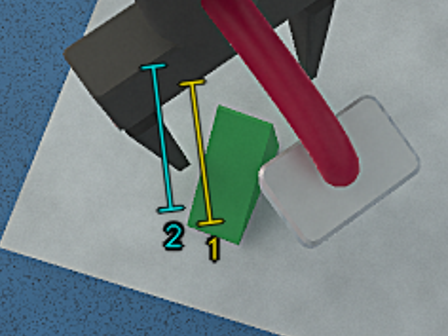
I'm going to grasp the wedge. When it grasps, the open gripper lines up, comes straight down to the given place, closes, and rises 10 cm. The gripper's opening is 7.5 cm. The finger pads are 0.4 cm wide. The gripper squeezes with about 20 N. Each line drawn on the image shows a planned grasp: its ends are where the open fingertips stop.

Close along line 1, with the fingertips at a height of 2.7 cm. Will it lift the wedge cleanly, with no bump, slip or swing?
No.
